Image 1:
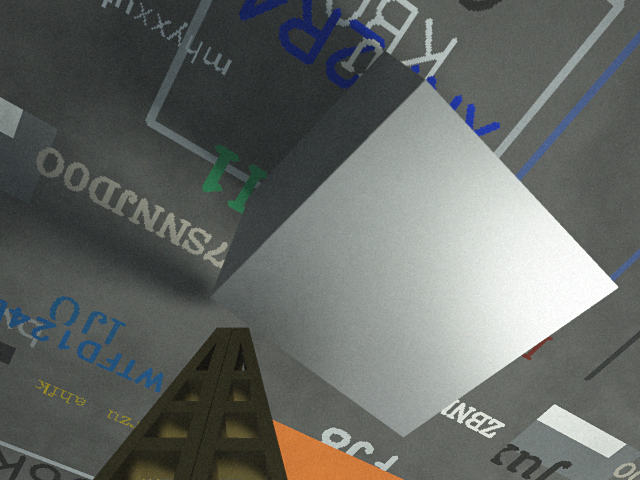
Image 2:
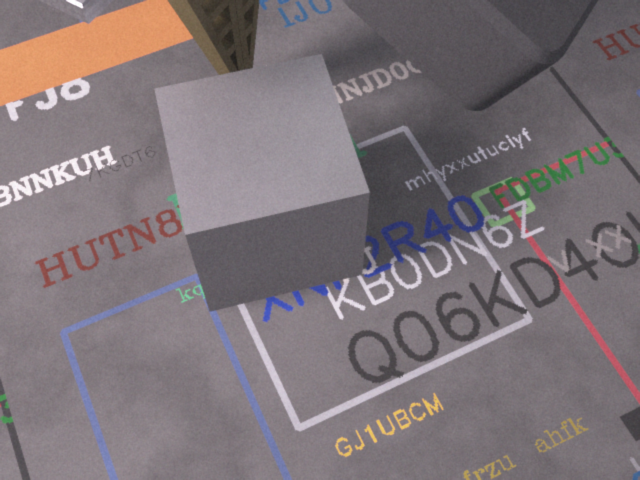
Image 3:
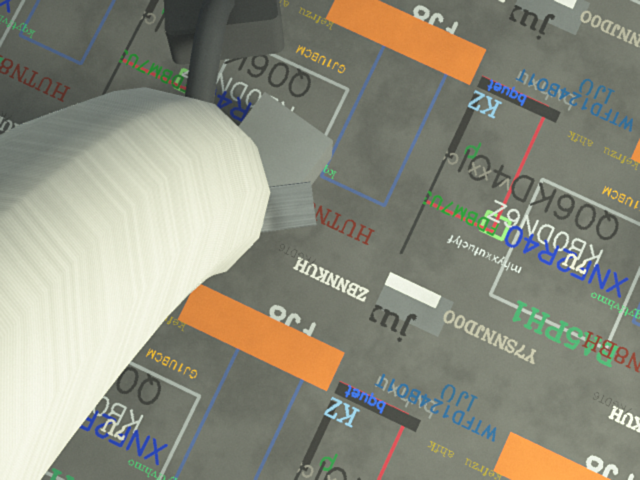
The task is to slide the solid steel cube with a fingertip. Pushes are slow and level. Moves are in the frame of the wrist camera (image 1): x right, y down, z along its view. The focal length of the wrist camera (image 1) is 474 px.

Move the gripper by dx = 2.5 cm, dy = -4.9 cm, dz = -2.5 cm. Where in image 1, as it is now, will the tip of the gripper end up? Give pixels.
(322, 144)

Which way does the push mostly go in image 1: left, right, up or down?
up

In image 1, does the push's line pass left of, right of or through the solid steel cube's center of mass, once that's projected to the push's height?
Left of it

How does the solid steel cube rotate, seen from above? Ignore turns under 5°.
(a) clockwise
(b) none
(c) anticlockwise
a
